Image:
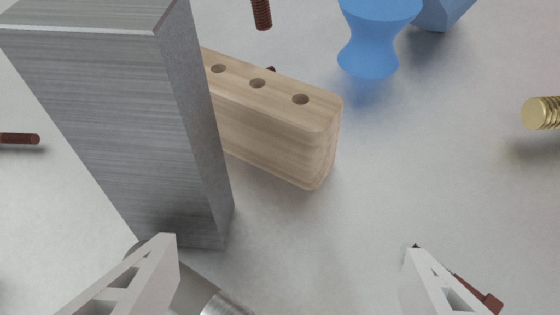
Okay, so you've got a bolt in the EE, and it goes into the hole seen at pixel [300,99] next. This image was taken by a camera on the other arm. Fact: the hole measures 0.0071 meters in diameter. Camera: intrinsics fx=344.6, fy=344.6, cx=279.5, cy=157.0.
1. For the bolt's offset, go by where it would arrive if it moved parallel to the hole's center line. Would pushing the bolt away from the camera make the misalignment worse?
Yes
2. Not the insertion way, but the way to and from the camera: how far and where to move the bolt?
3 mm closer to the camera
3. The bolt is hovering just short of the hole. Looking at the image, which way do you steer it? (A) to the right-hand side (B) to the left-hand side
A
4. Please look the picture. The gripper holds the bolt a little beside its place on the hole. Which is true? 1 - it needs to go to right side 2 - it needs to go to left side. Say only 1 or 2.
1
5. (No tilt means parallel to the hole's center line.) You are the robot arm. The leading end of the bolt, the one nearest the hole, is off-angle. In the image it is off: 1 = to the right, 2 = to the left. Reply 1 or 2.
1
